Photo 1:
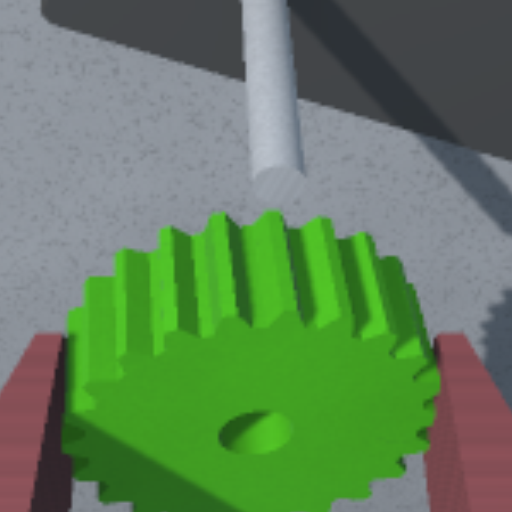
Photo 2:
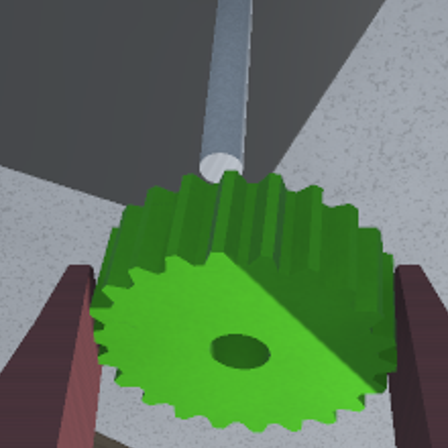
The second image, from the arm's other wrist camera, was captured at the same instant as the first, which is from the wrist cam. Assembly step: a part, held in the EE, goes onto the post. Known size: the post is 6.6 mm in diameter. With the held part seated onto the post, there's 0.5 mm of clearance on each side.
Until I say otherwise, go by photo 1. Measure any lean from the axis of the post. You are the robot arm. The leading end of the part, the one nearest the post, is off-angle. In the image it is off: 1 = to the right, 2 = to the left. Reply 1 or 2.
2

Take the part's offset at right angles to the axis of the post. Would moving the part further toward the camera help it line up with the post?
Yes

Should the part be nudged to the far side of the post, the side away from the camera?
No

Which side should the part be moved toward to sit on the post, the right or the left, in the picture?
right

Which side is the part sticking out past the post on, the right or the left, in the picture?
left

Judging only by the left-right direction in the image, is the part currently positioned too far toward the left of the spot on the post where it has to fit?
Yes
